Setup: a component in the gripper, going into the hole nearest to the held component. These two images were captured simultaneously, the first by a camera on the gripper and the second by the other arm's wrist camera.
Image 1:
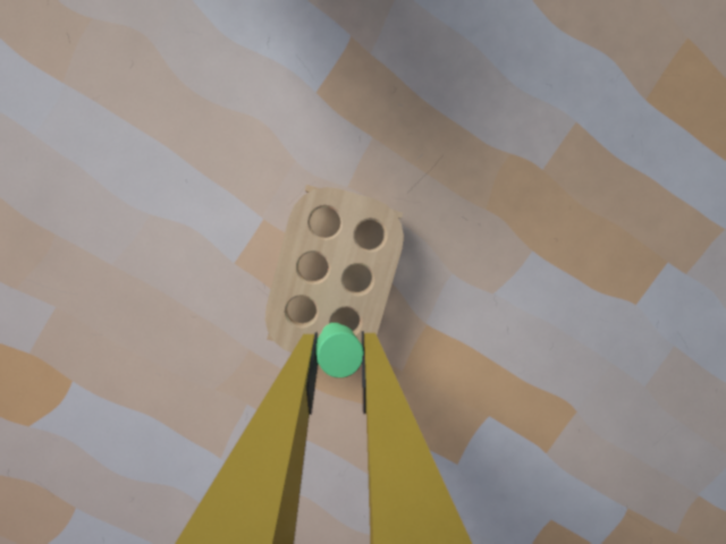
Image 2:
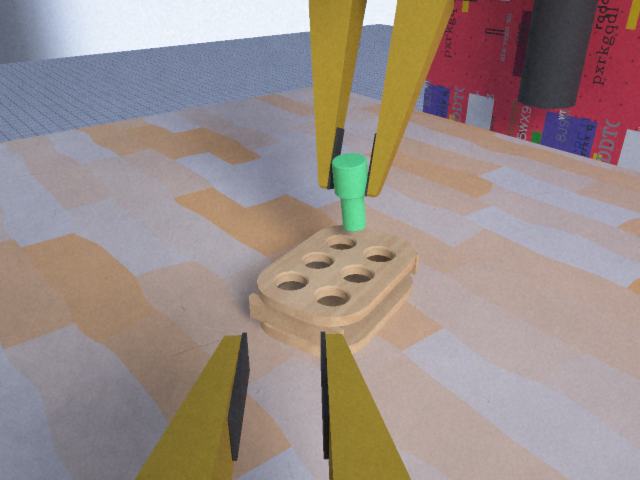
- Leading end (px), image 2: (354, 226)
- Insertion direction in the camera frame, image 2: [0.00, 0.88, 0.47]
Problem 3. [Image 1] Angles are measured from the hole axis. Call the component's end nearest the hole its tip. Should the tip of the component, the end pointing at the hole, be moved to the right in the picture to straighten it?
Yes
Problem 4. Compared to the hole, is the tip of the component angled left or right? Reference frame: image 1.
Left.
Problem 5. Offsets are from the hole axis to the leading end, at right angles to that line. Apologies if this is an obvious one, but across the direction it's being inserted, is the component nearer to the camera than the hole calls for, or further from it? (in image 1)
further
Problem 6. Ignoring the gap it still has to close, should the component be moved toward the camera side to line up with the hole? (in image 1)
Yes
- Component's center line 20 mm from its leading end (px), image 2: (351, 192)
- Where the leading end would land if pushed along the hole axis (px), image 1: (333, 329)
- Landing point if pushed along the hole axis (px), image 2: (353, 240)
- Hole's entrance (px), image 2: (341, 242)
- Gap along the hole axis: 8.5 mm
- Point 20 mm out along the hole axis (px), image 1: (347, 335)
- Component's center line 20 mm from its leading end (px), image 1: (337, 344)
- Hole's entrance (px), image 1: (345, 322)
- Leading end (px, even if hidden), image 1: (333, 335)
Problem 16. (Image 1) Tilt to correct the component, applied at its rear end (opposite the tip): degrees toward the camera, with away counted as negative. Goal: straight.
-6°
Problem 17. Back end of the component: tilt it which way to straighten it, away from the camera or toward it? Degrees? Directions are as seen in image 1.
Away from the camera, 6°
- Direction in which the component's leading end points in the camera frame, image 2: [0.10, 0.83, 0.55]
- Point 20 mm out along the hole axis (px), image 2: (342, 207)
